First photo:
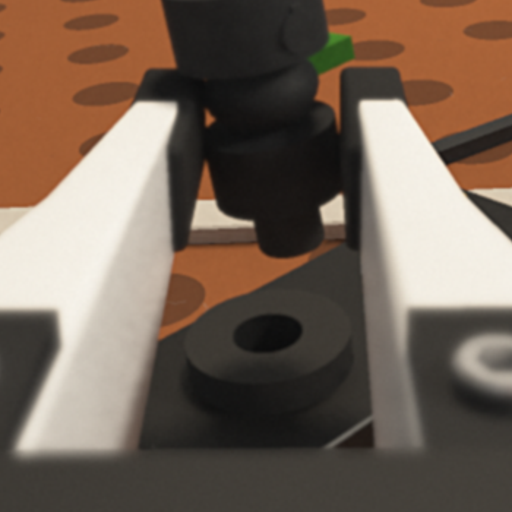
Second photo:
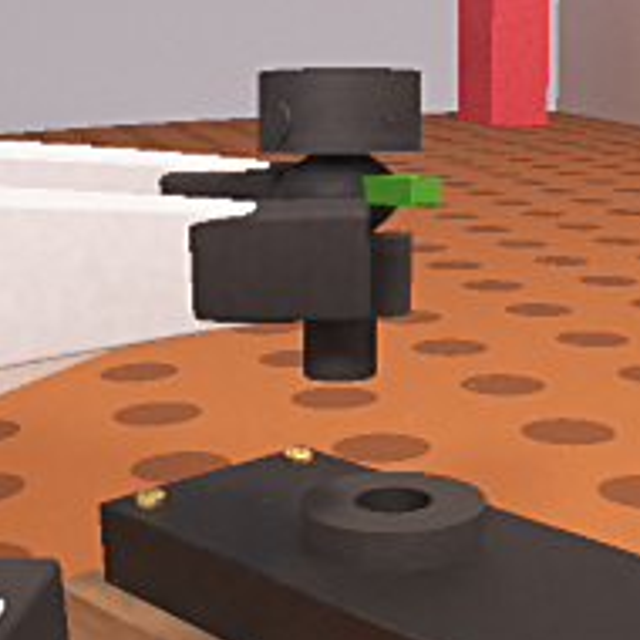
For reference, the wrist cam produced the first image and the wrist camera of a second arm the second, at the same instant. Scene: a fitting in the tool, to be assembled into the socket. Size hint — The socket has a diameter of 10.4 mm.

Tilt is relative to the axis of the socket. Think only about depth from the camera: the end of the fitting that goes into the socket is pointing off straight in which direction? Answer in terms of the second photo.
Toward the camera
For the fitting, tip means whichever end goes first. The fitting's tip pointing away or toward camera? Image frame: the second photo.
toward
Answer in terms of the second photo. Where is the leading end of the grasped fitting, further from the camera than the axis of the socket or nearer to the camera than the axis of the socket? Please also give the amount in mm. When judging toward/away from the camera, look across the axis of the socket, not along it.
5.4 mm nearer
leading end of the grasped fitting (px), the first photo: [292, 242]
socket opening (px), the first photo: [267, 332]
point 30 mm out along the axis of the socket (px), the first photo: [245, 144]
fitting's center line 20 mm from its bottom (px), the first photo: [264, 104]
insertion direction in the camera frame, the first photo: [0.09, 0.93, 0.36]
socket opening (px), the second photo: [393, 499]
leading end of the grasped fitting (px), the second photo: [340, 376]
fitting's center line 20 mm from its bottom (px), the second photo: [339, 212]
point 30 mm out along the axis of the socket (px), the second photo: [392, 271]
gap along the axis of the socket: 18.0 mm
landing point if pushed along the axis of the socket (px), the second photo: [343, 514]
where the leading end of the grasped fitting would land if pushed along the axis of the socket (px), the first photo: [304, 356]
